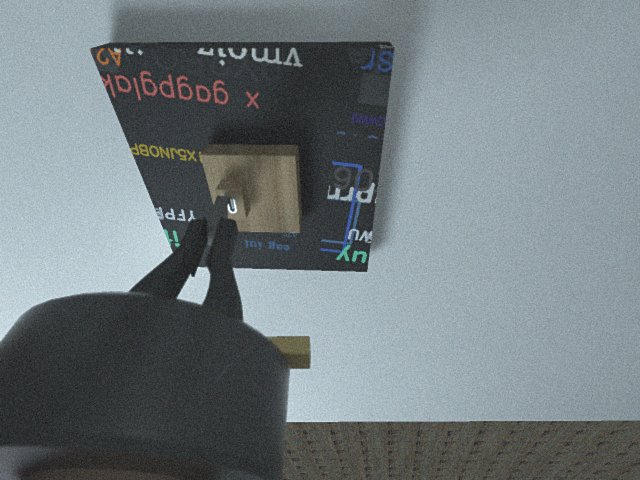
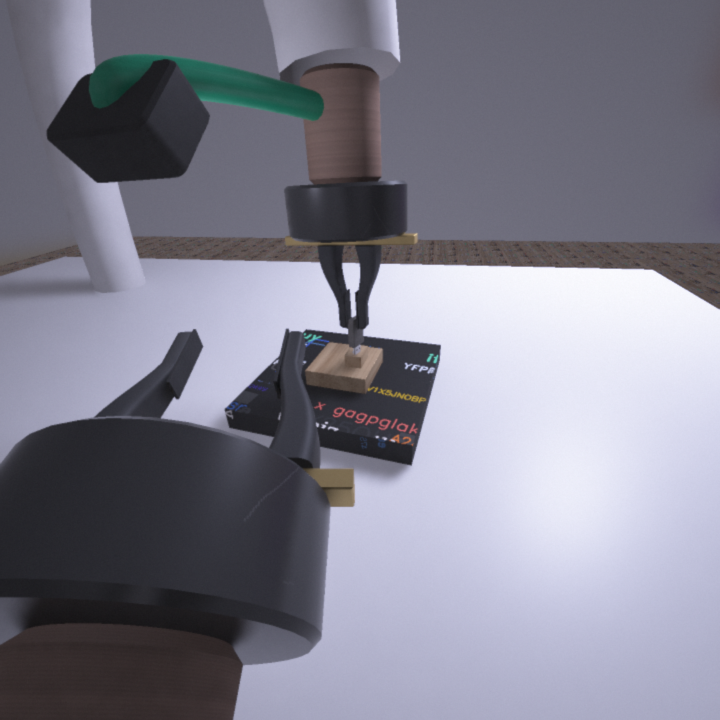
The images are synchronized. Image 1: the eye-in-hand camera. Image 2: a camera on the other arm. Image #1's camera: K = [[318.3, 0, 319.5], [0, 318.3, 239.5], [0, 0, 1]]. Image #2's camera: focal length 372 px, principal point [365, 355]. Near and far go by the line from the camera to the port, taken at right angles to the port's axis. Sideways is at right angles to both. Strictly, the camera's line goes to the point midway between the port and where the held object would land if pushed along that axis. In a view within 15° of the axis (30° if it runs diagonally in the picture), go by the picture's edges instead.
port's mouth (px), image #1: [231, 205]
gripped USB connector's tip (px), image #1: [225, 198]
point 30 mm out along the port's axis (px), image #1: [214, 241]
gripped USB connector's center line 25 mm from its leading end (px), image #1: [214, 231]
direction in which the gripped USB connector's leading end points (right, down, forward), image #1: [0.00, -0.70, 0.71]
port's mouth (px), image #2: [356, 350]
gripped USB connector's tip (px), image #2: [357, 352]
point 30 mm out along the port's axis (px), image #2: [354, 315]
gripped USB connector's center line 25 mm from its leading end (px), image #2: [355, 322]
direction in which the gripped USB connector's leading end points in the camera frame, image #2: [0.04, 0.91, 0.41]
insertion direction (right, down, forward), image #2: [0.02, 0.87, 0.49]
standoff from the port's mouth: 0.4 mm
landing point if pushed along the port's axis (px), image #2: [357, 353]
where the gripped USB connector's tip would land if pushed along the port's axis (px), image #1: [226, 198]
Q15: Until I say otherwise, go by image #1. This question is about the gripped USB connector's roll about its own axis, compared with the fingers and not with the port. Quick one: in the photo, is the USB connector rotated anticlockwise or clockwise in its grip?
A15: It's rotated clockwise in its grip.
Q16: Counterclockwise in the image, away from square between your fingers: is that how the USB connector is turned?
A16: No
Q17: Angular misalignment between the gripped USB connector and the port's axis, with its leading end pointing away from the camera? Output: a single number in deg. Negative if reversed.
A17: -3
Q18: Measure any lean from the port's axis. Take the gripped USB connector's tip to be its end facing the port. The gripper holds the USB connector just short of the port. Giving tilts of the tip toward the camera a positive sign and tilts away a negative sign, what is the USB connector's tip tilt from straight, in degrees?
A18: +3°
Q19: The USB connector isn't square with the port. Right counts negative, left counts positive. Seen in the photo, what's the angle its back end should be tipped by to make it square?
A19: 5°
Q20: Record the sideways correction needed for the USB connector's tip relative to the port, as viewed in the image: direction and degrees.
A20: Right, 5°
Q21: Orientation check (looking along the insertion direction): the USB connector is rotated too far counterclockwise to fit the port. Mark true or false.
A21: False
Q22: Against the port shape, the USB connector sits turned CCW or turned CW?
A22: CW
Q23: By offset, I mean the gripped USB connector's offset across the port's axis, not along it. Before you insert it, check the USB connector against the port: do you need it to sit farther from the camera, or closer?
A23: Farther
